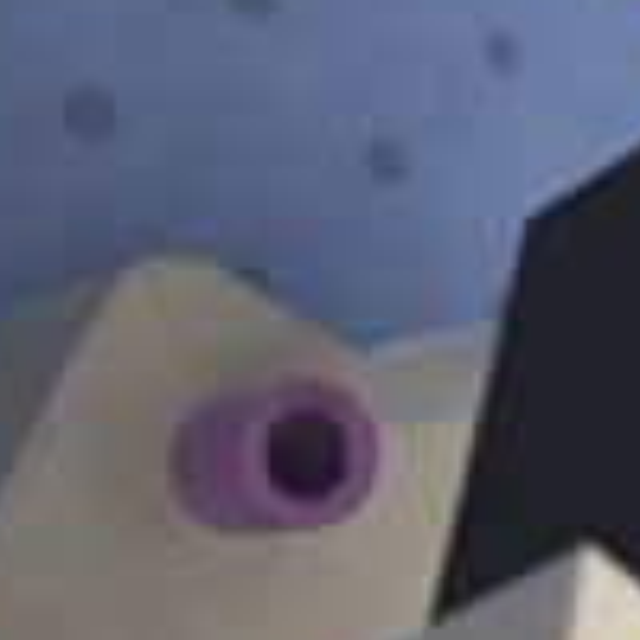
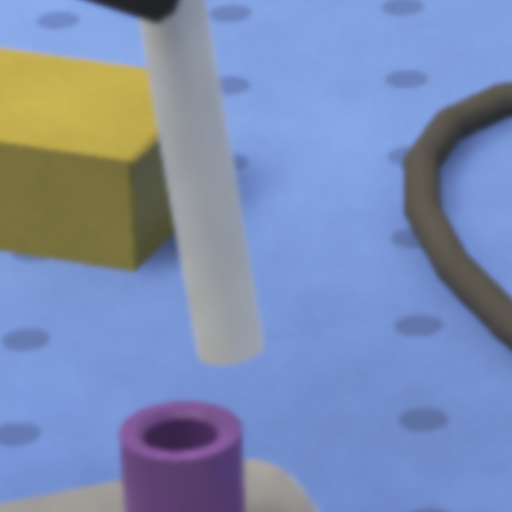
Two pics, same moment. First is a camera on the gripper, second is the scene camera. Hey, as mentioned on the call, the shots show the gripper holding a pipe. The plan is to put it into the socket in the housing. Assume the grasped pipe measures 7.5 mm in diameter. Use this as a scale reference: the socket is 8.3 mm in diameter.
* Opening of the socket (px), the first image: (312, 453)
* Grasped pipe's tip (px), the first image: (395, 385)
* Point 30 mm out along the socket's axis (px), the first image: (512, 426)
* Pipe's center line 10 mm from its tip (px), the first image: (448, 377)
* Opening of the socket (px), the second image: (180, 430)
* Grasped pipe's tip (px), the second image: (231, 350)
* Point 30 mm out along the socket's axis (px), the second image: (166, 183)
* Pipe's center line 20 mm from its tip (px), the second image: (202, 183)
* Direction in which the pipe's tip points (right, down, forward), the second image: [0.16, 0.95, 0.28]
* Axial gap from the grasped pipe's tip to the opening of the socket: 8.7 mm
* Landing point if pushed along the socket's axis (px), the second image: (234, 421)
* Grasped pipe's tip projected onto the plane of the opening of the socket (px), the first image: (343, 394)

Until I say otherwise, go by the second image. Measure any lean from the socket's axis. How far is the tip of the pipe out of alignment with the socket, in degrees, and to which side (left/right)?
6.2 degrees, right

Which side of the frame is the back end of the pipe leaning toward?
Left

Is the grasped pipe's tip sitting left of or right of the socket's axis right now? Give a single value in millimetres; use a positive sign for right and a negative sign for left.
6.1

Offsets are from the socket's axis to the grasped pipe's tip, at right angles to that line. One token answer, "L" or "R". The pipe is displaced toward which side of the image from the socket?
R

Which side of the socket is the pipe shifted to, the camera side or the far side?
The far side, 1.4 mm.

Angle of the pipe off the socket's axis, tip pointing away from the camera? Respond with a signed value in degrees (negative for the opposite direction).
-3.4

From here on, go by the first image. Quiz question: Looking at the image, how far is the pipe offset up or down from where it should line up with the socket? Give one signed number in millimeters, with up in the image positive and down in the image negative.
+4.8 mm
